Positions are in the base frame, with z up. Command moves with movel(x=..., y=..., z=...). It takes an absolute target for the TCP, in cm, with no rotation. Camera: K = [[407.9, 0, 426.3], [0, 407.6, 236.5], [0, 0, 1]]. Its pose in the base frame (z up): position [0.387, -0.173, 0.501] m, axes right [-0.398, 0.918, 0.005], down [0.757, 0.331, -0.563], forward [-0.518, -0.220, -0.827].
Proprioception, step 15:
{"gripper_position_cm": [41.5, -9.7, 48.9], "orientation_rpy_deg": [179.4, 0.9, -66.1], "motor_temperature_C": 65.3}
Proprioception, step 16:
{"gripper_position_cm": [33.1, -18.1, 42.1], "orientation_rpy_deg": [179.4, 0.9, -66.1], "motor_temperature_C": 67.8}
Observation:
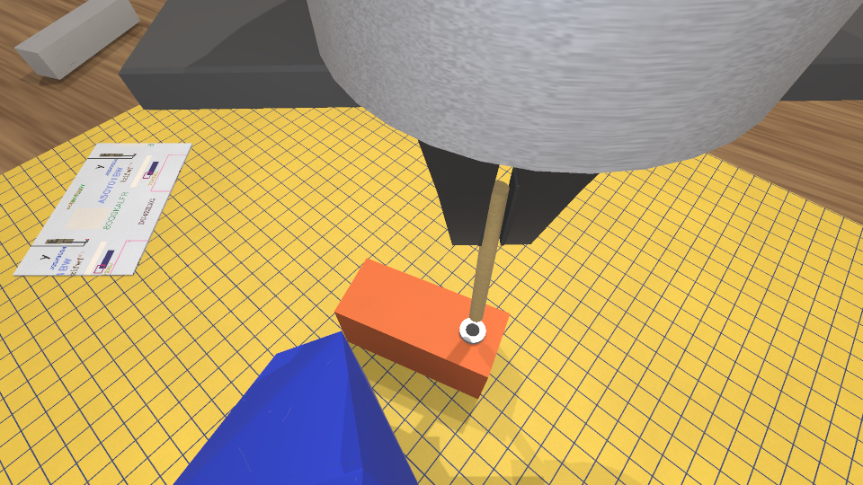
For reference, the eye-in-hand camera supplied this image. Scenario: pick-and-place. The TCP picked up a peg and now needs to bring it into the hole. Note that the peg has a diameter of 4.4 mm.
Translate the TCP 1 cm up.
movel(x=33.1, y=-18.1, z=43.1)
